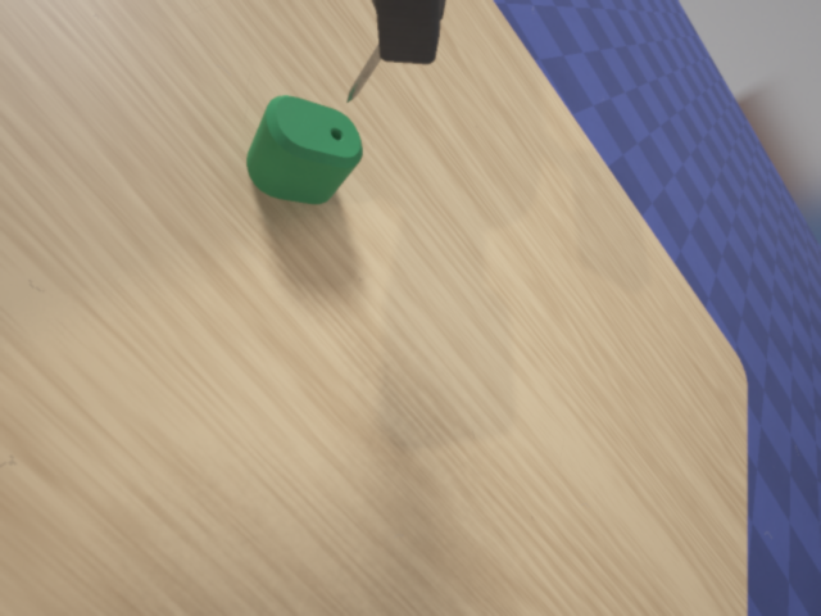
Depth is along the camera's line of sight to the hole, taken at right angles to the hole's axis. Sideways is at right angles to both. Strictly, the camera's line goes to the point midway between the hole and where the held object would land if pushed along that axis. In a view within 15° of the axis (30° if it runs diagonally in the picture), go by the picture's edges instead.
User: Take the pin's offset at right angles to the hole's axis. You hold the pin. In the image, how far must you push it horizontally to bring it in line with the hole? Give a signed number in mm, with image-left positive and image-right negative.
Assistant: -1.9 mm
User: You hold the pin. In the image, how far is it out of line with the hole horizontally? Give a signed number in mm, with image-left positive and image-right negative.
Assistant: +1.9 mm
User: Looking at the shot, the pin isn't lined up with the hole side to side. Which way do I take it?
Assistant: Right
